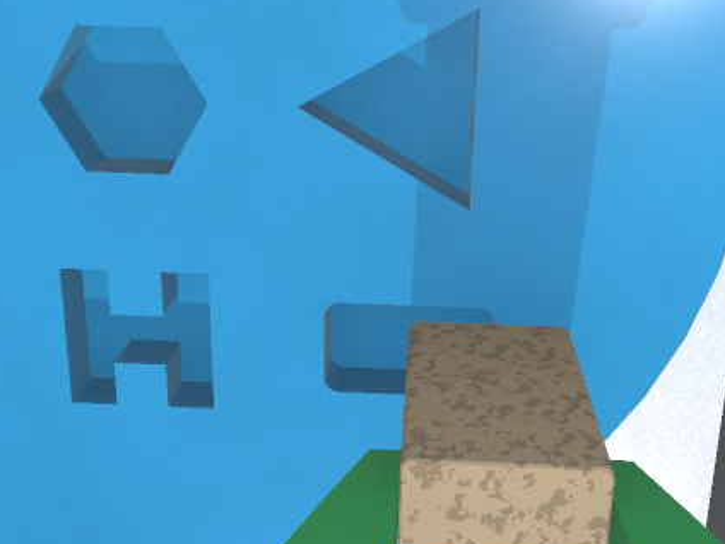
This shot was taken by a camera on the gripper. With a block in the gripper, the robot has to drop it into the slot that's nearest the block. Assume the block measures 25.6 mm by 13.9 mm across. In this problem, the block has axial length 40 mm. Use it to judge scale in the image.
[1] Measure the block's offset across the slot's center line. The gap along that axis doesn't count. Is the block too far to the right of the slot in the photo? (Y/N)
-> Y

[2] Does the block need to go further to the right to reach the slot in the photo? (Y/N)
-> N

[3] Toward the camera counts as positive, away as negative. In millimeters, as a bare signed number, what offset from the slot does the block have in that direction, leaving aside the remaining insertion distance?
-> -1.0

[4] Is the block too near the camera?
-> No
